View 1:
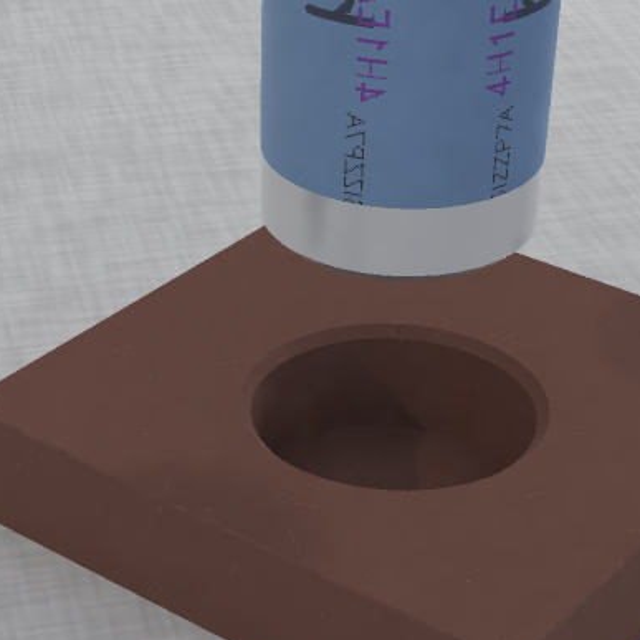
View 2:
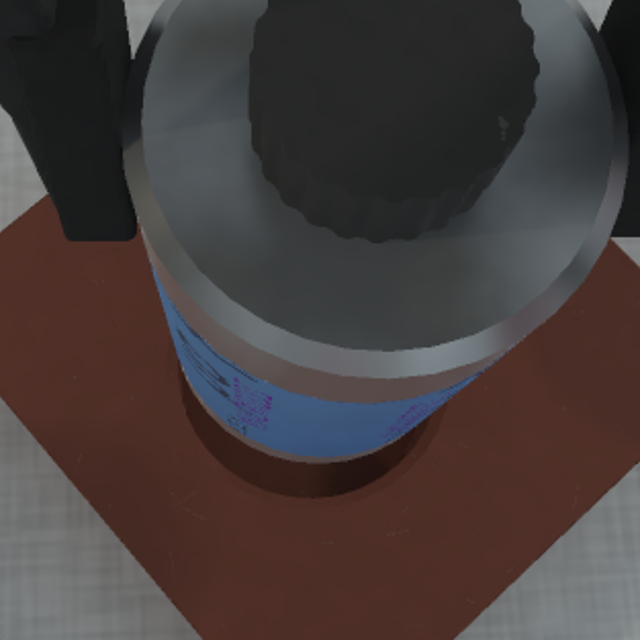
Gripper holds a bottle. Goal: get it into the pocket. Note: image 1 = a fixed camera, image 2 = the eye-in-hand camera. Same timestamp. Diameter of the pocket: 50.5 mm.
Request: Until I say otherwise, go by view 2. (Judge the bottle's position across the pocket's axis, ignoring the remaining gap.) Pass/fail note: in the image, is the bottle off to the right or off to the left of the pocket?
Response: Off to the left
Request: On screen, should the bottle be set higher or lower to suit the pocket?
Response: lower
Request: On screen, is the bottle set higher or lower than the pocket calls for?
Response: higher
